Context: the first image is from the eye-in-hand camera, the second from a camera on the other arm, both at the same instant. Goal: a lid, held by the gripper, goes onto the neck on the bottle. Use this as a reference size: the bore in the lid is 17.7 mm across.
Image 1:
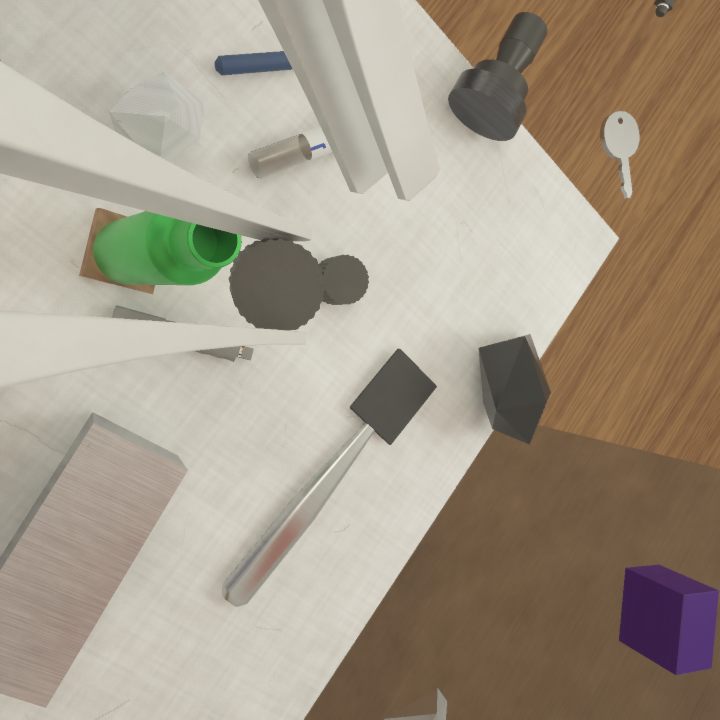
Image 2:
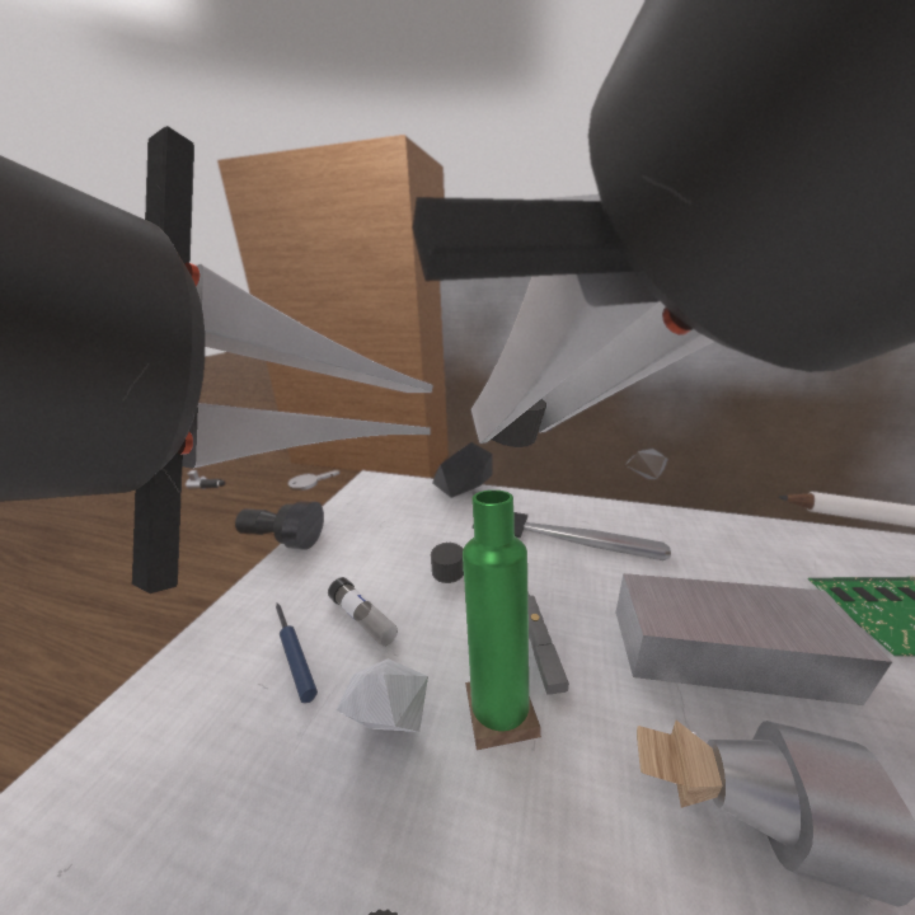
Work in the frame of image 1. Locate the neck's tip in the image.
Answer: (215, 239)
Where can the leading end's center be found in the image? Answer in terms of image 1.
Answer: (272, 281)
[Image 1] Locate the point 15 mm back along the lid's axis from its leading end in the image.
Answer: (278, 286)
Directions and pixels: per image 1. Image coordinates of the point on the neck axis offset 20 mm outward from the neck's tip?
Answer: (242, 235)
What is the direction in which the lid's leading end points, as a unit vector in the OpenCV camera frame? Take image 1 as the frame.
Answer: [-0.23, -0.19, 0.95]
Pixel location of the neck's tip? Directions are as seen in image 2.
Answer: (492, 496)
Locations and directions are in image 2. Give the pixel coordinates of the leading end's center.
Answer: (508, 432)
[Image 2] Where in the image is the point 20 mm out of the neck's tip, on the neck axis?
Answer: (491, 449)
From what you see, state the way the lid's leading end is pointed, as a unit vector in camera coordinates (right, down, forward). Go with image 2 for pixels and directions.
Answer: [-0.17, 0.85, 0.50]
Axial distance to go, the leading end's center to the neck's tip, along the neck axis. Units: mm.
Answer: 24 mm
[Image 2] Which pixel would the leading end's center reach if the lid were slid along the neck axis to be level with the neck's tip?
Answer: (509, 486)
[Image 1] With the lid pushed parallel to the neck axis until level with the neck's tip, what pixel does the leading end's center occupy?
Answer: (238, 281)
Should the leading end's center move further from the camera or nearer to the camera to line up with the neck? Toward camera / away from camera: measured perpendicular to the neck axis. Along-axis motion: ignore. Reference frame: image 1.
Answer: nearer
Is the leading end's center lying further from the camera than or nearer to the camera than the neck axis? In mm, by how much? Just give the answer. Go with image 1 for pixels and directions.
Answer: further, 6 mm
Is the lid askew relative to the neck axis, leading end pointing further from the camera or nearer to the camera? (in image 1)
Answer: further
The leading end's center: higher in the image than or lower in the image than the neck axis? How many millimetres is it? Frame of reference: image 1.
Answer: lower, 13 mm
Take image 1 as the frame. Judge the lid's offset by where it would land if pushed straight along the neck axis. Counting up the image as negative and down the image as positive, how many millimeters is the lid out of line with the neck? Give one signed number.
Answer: +13 mm
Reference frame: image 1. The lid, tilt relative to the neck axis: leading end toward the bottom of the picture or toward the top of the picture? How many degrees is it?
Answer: up, 3°
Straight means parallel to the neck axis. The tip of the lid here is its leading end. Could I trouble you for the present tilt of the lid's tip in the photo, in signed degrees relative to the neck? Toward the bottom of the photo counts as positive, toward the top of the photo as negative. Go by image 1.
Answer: -3°
